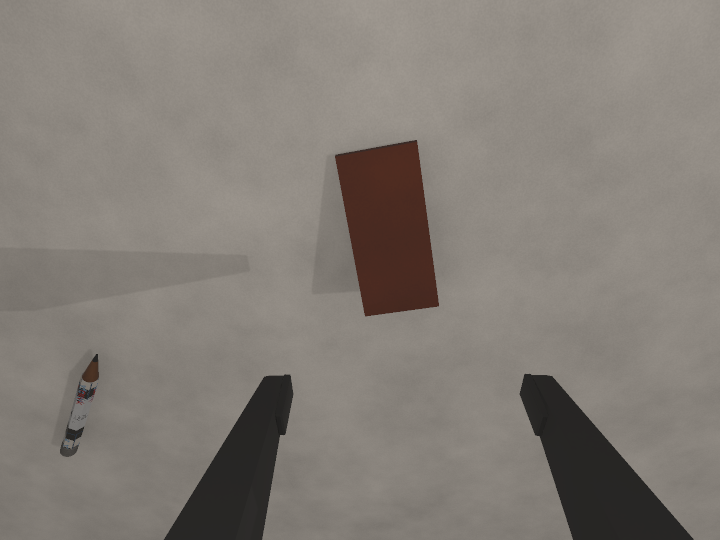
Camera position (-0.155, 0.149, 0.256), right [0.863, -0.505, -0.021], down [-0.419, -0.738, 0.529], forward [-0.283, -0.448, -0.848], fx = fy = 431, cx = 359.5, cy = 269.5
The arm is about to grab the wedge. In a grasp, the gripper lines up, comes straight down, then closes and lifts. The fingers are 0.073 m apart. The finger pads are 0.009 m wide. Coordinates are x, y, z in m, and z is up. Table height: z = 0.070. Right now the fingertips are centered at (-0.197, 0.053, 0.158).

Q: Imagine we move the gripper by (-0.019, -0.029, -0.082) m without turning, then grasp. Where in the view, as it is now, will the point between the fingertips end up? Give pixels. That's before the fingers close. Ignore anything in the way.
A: (387, 311)

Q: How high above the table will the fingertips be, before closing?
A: 0.006 m

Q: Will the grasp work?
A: No

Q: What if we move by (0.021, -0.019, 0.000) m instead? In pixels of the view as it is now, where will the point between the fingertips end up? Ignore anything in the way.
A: (490, 397)

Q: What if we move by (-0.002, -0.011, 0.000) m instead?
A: (416, 406)

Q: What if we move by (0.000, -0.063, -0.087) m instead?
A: (447, 336)

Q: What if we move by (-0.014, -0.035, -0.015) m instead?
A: (412, 423)

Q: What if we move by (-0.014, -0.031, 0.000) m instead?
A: (410, 449)

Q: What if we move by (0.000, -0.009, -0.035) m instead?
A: (410, 332)

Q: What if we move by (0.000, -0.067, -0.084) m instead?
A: (451, 345)

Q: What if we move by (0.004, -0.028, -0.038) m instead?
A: (437, 355)
